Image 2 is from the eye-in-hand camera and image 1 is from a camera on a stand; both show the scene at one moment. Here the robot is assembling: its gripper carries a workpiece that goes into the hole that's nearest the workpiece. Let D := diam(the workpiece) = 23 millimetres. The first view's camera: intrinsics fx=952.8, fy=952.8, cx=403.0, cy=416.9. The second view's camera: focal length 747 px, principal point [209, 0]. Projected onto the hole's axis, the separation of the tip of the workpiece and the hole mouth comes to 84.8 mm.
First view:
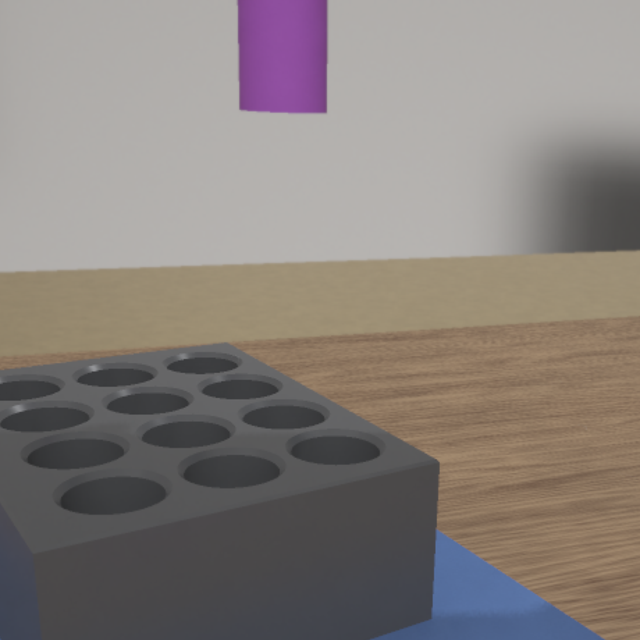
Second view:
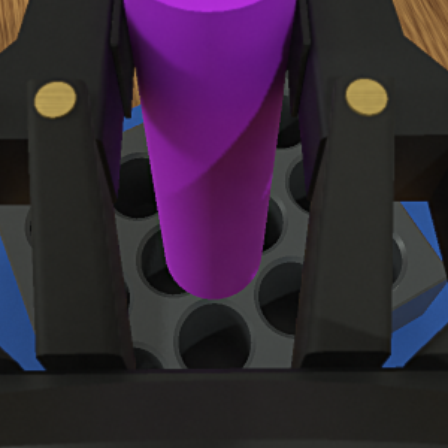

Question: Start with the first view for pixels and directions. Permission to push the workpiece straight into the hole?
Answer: Yes. It's lined up and straight, so guide it straight in.
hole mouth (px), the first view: [283, 413]
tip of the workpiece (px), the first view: [283, 111]
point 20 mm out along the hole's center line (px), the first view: [283, 347]
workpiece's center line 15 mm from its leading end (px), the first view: [283, 50]
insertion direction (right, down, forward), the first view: [-0.04, 0.94, 0.33]
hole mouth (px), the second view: [214, 339]
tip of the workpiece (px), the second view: [213, 249]
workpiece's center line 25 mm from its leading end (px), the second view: [212, 207]
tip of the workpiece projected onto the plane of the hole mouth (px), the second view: [214, 340]
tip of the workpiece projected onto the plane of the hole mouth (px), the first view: [284, 413]
